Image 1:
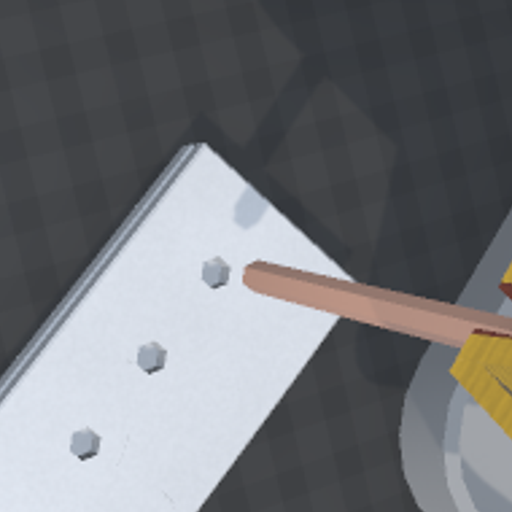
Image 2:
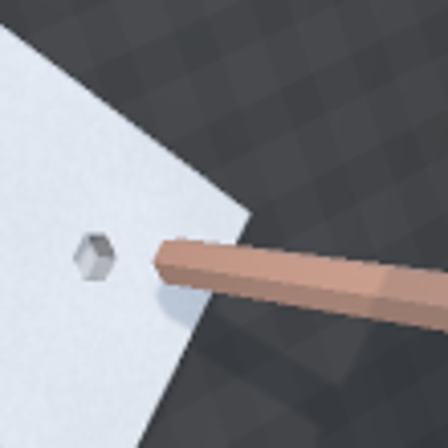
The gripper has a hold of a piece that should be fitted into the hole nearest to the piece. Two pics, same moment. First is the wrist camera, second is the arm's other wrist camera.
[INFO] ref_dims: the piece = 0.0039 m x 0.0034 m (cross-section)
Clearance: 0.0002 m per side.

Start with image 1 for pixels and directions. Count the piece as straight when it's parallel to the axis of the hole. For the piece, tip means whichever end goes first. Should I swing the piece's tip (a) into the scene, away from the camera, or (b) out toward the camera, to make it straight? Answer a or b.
a
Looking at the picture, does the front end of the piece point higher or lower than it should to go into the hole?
higher
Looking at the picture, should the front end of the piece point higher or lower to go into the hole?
lower
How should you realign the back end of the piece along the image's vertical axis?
Tilt it up
